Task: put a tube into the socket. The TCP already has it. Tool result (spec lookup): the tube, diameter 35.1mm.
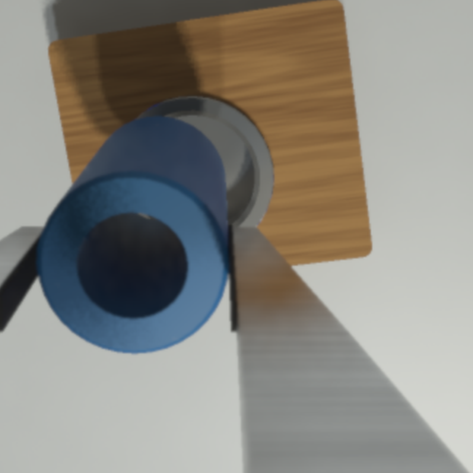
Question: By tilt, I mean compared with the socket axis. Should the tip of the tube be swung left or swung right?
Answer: It should be swung right.

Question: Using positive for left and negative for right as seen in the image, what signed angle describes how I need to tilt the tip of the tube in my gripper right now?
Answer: -5°

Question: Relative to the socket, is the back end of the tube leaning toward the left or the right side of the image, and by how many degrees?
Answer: Toward the right side, 5 degrees

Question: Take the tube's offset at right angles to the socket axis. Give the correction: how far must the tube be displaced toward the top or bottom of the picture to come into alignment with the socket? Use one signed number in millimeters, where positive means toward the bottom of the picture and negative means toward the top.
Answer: +4.2 mm

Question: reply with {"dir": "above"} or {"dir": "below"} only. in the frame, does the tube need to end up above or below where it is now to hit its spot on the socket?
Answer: {"dir": "below"}

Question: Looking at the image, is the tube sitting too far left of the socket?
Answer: Yes

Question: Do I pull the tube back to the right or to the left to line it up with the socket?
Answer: right

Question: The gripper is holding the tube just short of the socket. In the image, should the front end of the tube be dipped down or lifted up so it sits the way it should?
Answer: down

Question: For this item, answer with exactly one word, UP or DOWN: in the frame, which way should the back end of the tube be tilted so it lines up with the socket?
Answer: UP
